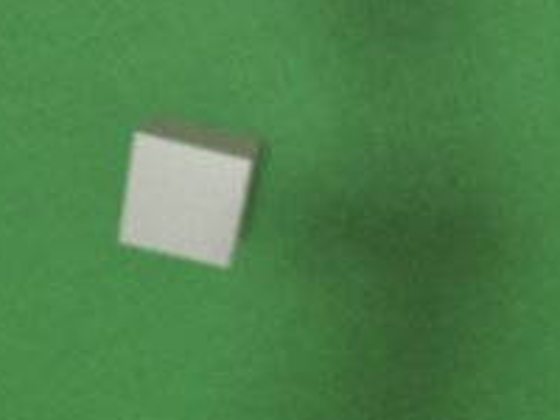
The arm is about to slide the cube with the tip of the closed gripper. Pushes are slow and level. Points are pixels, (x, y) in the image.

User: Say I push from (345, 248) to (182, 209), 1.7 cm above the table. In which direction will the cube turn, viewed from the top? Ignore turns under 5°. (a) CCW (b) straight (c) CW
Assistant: c
